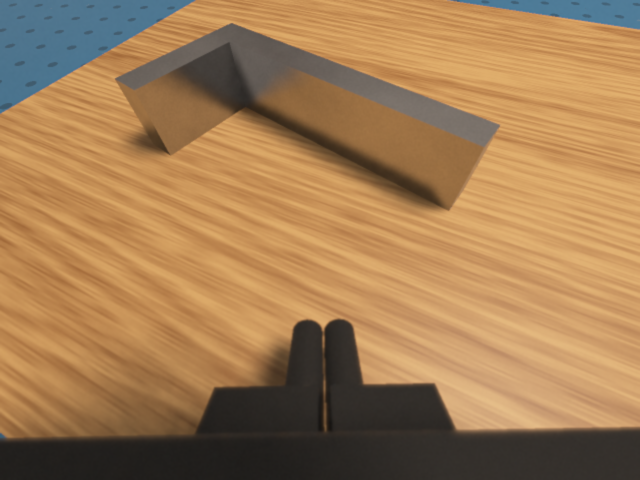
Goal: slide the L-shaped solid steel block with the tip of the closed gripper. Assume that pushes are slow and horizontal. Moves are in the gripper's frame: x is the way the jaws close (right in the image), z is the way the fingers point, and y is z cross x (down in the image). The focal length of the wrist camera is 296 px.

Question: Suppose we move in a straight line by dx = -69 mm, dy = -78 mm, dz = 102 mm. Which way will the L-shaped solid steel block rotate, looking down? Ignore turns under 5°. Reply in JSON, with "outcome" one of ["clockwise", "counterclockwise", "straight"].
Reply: {"outcome": "clockwise"}

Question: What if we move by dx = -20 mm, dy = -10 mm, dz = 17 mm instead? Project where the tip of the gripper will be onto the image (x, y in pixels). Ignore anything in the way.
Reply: (258, 274)

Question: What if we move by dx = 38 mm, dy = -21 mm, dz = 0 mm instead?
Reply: (471, 261)

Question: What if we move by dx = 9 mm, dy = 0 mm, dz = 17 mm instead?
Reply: (350, 300)

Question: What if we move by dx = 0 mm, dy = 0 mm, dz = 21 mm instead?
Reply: (322, 295)

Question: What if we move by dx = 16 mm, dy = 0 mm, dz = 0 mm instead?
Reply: (381, 333)

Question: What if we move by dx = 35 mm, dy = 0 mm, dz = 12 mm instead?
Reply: (433, 307)

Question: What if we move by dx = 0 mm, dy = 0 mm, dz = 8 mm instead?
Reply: (322, 315)
